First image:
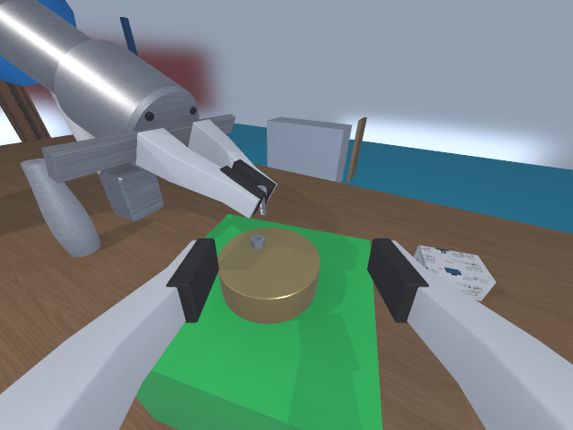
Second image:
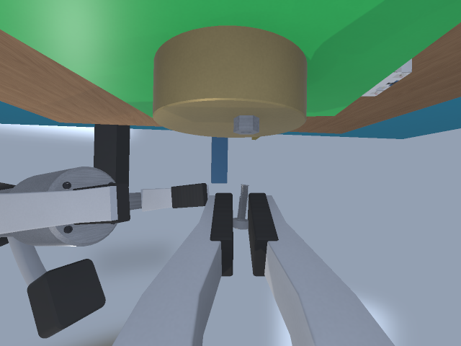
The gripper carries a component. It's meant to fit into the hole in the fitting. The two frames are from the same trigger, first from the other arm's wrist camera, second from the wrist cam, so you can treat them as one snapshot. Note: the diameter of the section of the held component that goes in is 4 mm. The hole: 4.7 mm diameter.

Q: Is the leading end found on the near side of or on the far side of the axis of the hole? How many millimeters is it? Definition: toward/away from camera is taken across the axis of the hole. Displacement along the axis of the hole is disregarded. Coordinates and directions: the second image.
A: 4.8 mm to the far side
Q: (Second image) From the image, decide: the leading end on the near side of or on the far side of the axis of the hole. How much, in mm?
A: 4.8 mm to the far side
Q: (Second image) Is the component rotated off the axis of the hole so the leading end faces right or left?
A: Right
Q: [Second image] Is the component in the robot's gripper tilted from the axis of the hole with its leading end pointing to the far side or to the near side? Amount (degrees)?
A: 1° to the far side
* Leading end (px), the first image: (263, 213)
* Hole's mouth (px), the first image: (257, 238)
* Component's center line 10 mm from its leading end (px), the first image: (261, 201)
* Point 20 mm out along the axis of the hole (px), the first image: (256, 215)
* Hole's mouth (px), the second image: (246, 132)
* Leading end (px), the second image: (245, 184)
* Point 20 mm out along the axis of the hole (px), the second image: (245, 178)
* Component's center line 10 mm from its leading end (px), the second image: (242, 206)
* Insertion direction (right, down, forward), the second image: [0.02, -1.00, 0.01]
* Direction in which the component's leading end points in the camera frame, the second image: [0.12, -0.99, 0.03]
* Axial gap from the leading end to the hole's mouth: 22.7 mm
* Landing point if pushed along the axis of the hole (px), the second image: (245, 134)
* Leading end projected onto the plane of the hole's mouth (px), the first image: (263, 240)
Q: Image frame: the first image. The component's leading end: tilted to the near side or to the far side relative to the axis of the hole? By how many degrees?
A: 5° to the far side
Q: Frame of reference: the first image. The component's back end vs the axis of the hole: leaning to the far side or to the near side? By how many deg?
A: 5° to the near side
